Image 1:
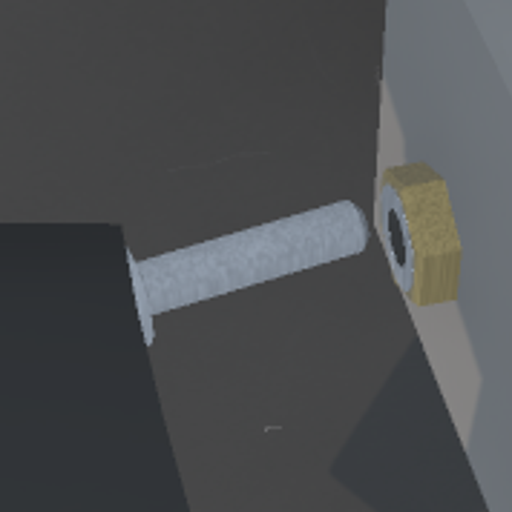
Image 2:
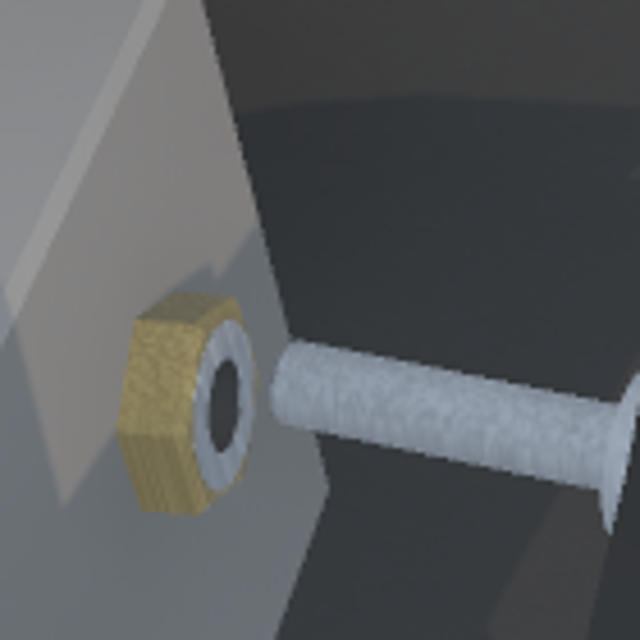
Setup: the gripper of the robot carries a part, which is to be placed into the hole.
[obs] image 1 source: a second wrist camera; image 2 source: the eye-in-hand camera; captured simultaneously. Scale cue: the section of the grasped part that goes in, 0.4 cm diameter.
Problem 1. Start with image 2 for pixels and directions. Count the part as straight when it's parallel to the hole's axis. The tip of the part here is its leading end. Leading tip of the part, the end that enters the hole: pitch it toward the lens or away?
Toward the lens
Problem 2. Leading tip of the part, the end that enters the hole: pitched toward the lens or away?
Away
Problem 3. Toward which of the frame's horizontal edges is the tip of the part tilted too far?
Toward the top edge
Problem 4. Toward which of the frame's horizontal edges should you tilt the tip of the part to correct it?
Toward the bottom edge
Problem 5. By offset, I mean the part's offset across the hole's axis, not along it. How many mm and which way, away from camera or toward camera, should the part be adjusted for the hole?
1.4 mm toward the camera.
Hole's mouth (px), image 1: [397, 237]
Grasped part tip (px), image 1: [360, 223]
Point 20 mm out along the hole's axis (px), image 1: [130, 286]
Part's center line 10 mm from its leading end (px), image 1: [235, 261]
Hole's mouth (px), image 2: [224, 405]
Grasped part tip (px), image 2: [280, 379]
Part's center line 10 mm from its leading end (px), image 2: [474, 419]
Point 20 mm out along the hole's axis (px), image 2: [638, 436]
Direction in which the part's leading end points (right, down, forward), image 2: [-0.94, -0.19, 0.27]
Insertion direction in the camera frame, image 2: [-0.98, -0.07, 0.18]
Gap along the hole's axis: 2.2 mm
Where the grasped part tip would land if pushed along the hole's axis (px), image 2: [236, 376]
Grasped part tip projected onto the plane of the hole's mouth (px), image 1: [389, 218]
